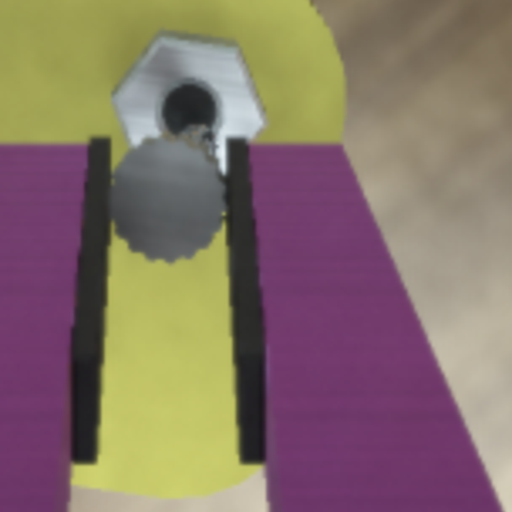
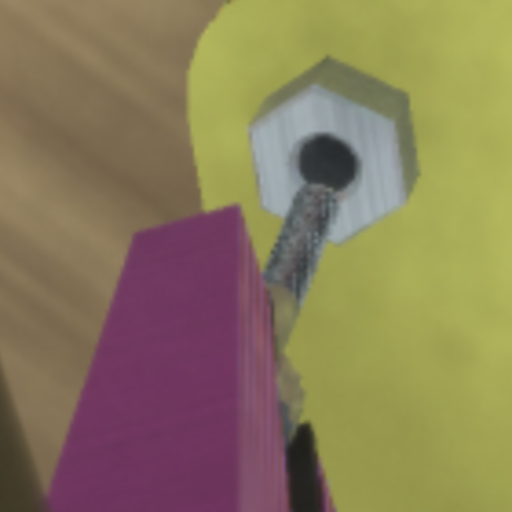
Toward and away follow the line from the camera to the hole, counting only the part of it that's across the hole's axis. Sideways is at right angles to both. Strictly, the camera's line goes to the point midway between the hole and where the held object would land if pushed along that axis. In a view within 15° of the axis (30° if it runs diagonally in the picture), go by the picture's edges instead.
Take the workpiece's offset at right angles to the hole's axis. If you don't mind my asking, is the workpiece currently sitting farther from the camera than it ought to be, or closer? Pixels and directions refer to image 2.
closer
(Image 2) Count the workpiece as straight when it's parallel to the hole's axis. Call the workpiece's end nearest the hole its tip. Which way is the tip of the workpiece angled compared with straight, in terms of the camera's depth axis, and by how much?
Toward the camera, 5°
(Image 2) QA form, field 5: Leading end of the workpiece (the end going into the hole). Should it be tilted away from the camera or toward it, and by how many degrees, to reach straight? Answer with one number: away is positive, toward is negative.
5°
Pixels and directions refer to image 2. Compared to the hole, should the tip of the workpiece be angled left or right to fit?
Right.
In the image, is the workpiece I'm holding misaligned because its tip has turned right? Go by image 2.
No
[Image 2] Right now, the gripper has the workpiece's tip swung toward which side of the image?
Left
